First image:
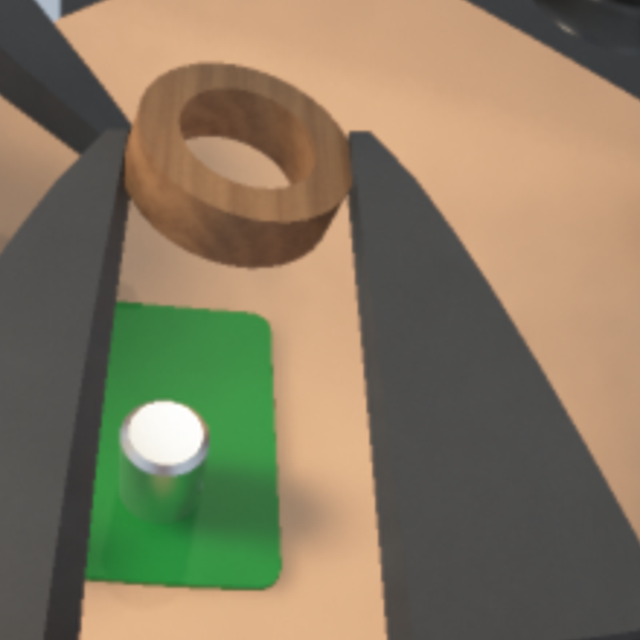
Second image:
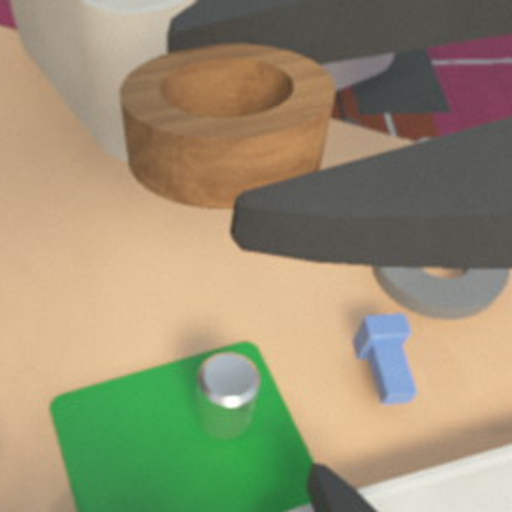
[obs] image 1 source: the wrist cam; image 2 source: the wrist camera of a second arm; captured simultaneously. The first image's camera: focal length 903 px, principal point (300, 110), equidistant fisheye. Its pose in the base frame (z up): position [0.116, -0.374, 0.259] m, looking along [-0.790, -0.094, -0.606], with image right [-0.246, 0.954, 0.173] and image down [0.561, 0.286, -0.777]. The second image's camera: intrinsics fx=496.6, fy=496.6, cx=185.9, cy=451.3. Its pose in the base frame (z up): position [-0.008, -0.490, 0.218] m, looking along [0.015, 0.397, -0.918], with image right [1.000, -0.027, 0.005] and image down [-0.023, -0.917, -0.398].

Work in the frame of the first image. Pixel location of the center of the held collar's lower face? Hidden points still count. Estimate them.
(228, 184)
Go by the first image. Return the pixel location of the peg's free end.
(165, 432)
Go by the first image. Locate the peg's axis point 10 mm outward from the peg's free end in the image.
(168, 409)
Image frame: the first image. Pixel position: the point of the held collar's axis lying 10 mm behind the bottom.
(245, 143)
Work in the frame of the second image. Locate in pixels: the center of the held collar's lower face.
(224, 155)
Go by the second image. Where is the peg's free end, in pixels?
(229, 375)
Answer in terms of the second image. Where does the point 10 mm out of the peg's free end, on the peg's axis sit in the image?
(231, 358)
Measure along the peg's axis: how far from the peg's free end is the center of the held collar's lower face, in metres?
0.0752 m
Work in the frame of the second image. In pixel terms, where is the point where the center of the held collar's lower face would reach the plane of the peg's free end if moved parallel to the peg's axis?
(207, 366)
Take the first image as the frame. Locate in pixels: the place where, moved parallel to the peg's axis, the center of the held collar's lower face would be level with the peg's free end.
(191, 414)
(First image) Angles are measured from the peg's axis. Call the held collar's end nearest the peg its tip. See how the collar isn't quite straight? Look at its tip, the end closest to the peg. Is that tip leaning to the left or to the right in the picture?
Left
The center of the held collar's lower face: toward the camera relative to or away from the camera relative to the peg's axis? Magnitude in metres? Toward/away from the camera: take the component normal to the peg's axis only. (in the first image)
away, 0.0060 m
